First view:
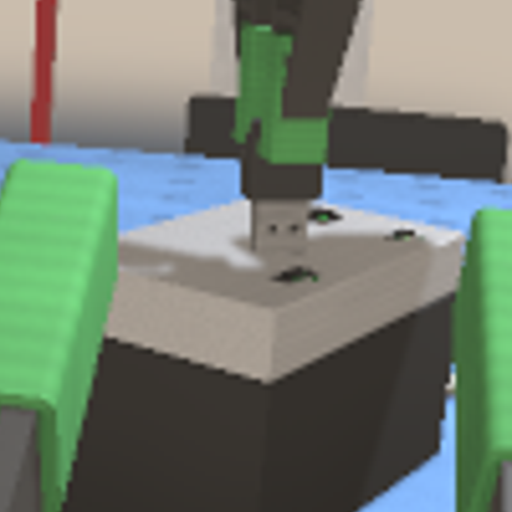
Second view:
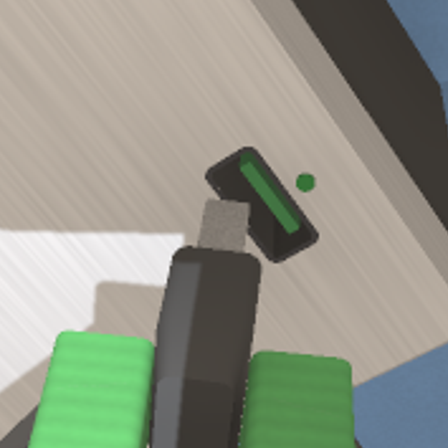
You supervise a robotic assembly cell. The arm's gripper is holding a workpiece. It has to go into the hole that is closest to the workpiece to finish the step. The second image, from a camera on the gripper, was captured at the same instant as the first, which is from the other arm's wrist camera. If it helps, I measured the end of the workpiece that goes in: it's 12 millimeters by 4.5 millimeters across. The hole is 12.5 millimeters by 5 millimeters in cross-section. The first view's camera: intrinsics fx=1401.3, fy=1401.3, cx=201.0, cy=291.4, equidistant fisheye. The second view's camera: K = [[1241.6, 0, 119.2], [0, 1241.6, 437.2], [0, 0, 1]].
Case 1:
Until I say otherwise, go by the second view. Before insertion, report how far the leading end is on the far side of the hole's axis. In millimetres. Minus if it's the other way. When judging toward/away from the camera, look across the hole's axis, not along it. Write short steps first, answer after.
The second view: leading end at [222, 248], hole at [262, 206]
The first view: leading end at [278, 251], hole at [294, 275]
Let g be the gap along the axis, d the offset away from the second view's camera, and s the offset to the right in the second view
s ≈ -3.8 mm
In the second view it looks 4.5 mm out along the axis: 0.51 g + 0.86 d + 0.02 s = 4.5
In the first view it looks 5.0 mm out along the axis: 0.96 g - 0.11 d - 0.24 s = 5.0
Solving: g = 4.6 mm, d = 2.6 mm
So: 2.6
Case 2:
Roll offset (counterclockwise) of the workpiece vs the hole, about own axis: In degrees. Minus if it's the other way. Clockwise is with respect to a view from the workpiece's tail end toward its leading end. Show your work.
Across its leading end, its midline runs from [201, 246] to [244, 251]
Matched to the hole, that would run from [205, 258] to [240, 239]
So it's rolled about 40° clockwise
So: -40
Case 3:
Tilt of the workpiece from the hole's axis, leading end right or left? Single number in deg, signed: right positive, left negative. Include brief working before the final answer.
Leading end at [222, 248]
20 mm back along its center line: [202, 369]
If it were straight, that would be at [211, 365]
The difference has a component of 9.2 px left
At about 10.77 px/mm, that's 9.2 / 10.77 = 0.9 mm
Its tail end leans asin(0.9 / 20) = 3° that way, so its leading end points right
So: 3
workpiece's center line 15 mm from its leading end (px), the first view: [281, 184]
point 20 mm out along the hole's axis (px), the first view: [302, 187]
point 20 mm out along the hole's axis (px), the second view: [256, 316]
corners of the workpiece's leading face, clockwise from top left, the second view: [206, 196], [250, 202], [238, 297], [197, 292]
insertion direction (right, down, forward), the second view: [0.11, -0.66, 0.75]
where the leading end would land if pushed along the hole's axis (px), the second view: [225, 225]
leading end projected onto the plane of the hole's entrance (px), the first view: [276, 270]
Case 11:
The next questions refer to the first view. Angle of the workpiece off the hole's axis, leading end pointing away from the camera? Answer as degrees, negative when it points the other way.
-2
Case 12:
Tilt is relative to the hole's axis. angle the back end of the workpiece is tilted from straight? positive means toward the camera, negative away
-2°
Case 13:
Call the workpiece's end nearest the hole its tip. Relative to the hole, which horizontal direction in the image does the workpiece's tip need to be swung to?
Left
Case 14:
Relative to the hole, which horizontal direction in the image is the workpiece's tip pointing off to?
Right
